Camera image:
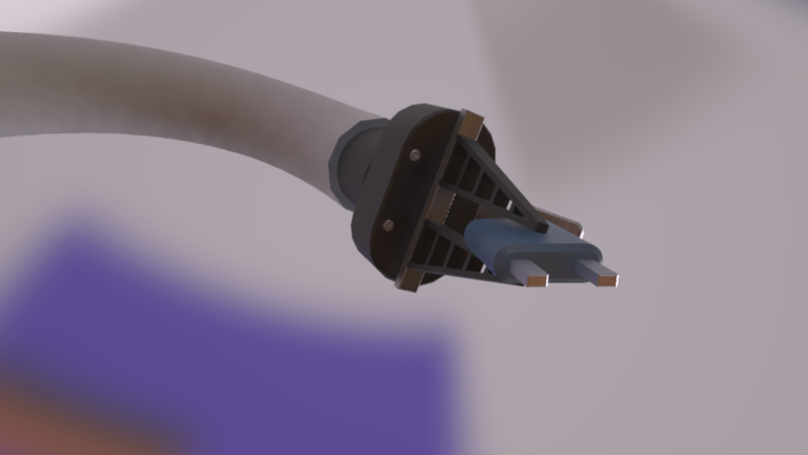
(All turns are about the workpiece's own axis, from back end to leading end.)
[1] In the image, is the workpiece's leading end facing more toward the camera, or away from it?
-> toward
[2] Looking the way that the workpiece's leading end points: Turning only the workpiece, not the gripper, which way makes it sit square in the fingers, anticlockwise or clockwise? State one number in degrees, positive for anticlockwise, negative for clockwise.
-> 19
